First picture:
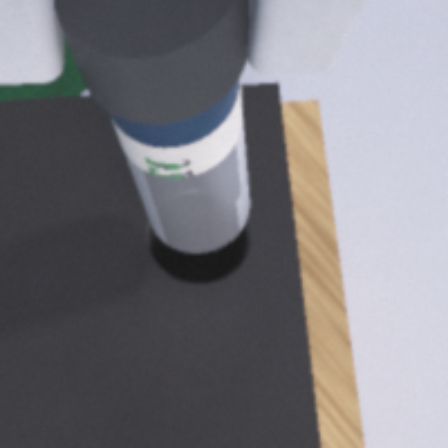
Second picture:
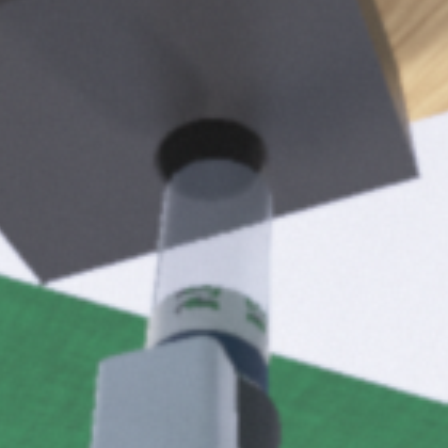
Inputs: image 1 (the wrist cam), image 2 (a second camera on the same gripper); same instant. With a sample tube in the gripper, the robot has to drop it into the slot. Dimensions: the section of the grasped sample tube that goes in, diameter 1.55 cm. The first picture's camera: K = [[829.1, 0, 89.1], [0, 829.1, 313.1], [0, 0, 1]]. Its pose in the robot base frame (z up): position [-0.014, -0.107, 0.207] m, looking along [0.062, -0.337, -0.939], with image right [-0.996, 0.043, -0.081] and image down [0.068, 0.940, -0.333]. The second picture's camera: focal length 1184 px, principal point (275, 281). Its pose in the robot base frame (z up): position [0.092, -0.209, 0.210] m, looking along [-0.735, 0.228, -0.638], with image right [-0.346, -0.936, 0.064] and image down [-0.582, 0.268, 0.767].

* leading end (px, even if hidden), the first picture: (198, 208)
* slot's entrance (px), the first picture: (197, 235)
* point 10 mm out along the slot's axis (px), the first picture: (200, 207)
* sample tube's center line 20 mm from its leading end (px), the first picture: (184, 146)
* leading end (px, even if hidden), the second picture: (218, 197)
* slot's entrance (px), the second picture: (211, 160)
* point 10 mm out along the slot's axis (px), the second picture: (213, 209)
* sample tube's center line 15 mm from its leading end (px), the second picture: (213, 268)
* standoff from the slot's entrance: 8.1 mm
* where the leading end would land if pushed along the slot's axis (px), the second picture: (216, 158)
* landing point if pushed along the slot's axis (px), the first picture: (196, 230)

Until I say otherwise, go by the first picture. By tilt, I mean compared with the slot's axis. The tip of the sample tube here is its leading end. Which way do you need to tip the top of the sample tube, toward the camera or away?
away

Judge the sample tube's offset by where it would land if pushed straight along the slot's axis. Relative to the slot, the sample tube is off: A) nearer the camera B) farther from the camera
B

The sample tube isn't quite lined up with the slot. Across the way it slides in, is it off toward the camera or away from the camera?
away

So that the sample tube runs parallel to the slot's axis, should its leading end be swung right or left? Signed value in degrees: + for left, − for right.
+7.4

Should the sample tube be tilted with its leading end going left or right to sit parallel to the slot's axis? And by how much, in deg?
7.4 deg left
